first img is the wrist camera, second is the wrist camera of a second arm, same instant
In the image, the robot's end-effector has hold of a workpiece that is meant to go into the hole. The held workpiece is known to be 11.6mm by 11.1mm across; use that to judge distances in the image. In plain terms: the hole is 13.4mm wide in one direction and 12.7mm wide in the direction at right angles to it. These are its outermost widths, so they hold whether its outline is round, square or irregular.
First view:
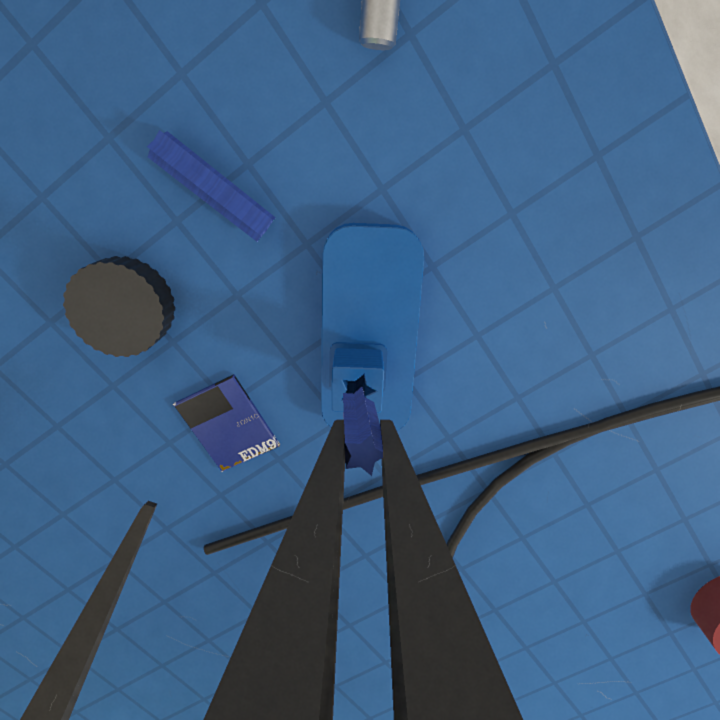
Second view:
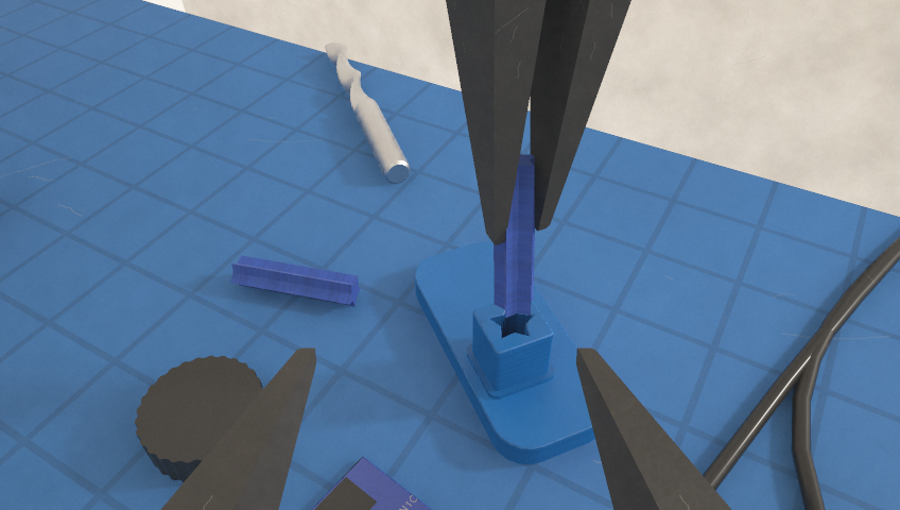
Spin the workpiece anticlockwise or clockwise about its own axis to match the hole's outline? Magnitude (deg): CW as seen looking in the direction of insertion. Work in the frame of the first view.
clockwise, 2°
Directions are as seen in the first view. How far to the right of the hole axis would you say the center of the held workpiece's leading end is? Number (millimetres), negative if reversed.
0
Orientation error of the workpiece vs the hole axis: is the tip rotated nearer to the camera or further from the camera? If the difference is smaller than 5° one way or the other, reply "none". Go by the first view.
further
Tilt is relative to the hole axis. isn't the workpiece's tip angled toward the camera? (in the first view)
no
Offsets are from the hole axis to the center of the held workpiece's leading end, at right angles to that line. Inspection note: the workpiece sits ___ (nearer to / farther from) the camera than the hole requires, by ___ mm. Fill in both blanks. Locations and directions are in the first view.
Farther from, 1 mm
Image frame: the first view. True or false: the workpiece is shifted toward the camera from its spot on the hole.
False
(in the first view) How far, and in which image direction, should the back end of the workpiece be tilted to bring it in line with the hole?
3° to the left
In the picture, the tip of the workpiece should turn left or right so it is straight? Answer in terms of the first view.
right
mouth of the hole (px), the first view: (357, 390)
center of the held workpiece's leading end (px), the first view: (356, 402)
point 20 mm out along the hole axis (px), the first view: (356, 417)
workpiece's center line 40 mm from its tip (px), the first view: (362, 445)
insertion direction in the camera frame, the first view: [0.00, -0.37, 0.93]
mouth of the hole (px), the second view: (512, 321)
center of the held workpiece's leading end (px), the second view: (514, 306)
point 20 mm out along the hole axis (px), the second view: (516, 275)
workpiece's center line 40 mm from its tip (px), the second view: (516, 184)
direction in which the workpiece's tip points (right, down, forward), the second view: [0.05, 0.84, 0.55]
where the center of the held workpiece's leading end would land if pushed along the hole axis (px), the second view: (513, 323)
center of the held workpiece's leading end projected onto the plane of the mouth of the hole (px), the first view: (357, 392)
